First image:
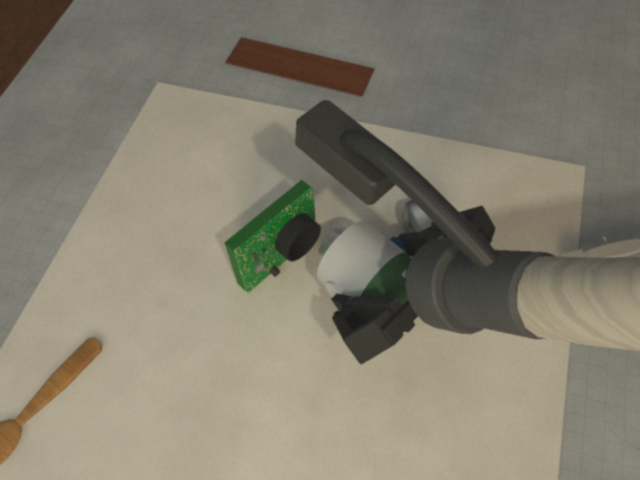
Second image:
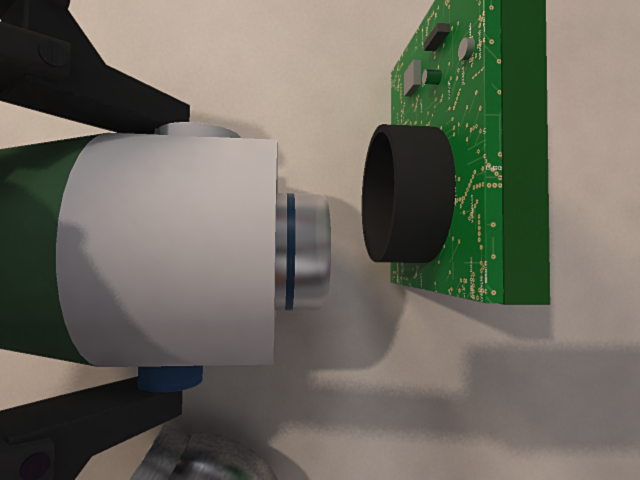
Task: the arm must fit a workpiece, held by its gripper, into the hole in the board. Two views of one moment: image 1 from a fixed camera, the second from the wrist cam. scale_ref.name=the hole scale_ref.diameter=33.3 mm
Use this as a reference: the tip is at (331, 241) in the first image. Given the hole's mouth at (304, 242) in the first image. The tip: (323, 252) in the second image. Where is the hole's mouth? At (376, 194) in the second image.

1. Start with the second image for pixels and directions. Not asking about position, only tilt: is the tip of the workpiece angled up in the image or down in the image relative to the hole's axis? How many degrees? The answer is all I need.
0°

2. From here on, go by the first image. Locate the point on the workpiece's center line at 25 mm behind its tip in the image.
(355, 261)

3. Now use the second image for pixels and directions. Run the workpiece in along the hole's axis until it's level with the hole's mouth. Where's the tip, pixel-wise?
(374, 252)

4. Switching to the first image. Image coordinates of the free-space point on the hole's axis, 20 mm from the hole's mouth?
(322, 258)

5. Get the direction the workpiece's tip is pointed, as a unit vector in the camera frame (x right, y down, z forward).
[-0.71, -0.59, 0.39]

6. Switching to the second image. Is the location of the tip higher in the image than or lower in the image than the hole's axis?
lower

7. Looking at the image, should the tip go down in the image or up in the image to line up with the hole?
up

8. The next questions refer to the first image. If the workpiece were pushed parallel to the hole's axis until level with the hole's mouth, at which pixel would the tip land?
(318, 230)

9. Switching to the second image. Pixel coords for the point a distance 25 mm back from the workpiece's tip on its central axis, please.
(230, 250)

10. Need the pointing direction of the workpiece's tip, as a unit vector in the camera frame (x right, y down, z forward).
[0.99, 0.02, 0.10]

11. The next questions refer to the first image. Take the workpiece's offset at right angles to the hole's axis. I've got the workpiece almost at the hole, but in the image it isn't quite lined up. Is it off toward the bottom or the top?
top

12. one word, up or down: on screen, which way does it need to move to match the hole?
down
